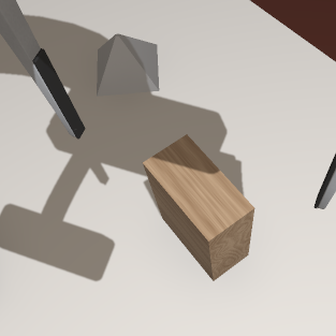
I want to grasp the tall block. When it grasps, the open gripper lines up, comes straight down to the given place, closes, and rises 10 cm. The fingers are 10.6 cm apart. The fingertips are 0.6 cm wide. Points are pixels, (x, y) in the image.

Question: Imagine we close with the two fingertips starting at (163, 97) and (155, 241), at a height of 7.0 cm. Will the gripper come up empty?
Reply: Yes.
